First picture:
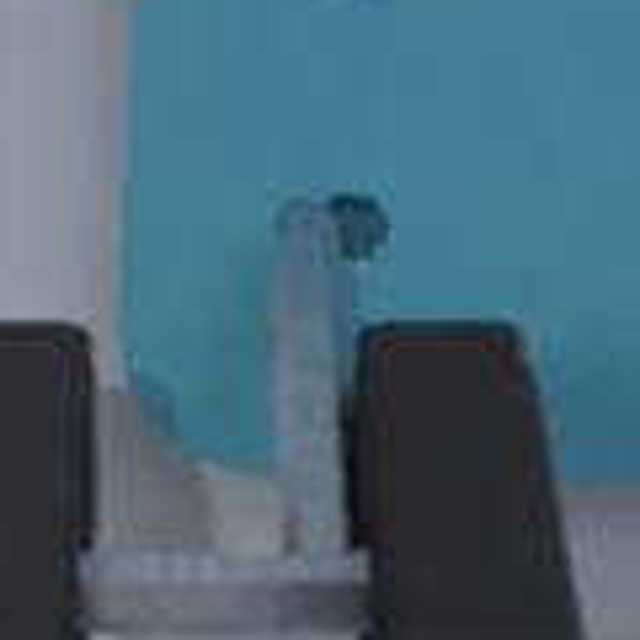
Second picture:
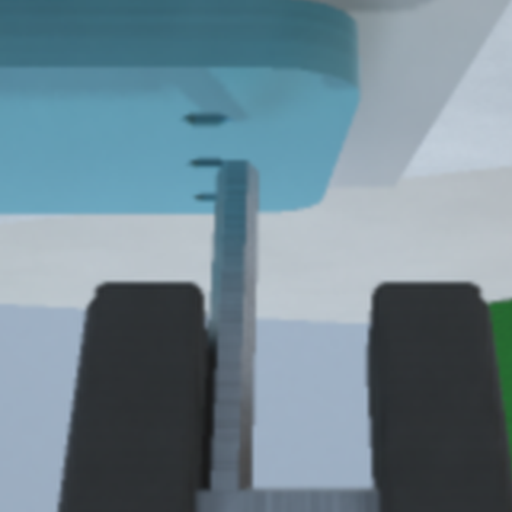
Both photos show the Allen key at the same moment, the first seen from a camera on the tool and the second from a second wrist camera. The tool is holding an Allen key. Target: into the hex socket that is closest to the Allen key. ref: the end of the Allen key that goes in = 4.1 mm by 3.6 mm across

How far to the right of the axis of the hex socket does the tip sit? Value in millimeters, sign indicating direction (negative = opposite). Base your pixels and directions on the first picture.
-3.1
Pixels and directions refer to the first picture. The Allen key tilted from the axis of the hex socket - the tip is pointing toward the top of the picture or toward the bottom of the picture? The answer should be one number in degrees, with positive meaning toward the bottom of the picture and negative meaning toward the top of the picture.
-25
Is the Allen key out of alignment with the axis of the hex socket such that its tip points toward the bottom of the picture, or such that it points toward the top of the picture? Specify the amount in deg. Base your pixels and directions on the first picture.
25° up
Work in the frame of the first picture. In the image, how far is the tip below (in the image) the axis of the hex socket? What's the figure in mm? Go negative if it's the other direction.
-1.2
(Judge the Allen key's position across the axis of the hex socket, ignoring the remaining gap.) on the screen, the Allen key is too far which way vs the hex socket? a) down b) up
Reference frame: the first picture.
b
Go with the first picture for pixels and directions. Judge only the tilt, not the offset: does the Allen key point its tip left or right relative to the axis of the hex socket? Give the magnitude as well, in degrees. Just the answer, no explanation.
1° left
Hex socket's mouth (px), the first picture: (351, 229)
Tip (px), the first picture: (304, 220)
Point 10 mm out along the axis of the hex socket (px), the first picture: (358, 254)
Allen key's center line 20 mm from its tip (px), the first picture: (315, 423)
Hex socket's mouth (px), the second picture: (206, 119)
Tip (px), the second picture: (238, 170)
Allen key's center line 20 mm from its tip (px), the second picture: (231, 354)
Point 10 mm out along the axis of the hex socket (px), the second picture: (205, 220)
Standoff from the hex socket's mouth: 4.8 mm
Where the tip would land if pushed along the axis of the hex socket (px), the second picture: (238, 122)
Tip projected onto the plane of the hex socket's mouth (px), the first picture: (302, 209)
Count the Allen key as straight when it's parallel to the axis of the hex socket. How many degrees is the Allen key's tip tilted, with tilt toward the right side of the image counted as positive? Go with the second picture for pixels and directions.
2°
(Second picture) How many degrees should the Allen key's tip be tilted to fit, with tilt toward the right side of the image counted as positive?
-2°
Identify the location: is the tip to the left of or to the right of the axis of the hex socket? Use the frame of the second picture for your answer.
Right
